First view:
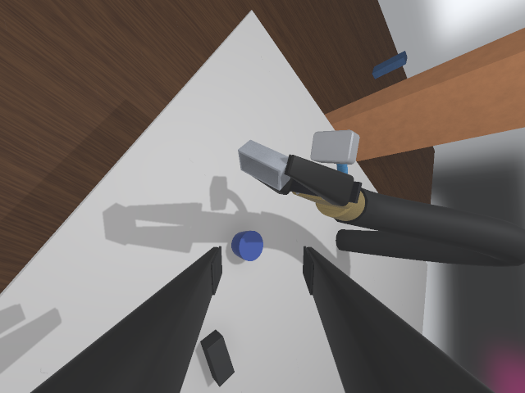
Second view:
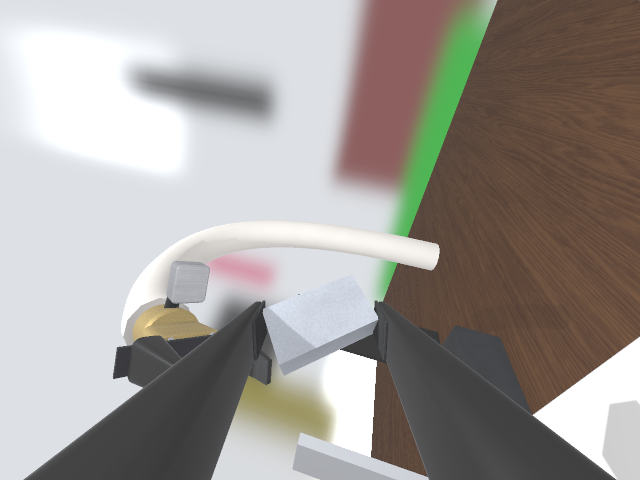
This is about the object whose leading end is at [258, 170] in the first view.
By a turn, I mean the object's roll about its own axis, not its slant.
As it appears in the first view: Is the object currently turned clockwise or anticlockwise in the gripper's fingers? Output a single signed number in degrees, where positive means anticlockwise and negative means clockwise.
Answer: -24

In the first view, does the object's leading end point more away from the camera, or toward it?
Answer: toward

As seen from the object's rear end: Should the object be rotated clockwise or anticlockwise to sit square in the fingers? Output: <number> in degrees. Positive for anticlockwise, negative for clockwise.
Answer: -24

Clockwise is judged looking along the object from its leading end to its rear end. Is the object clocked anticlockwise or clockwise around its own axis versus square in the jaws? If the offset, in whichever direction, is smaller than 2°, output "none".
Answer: clockwise

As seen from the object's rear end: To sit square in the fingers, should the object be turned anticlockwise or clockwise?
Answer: clockwise
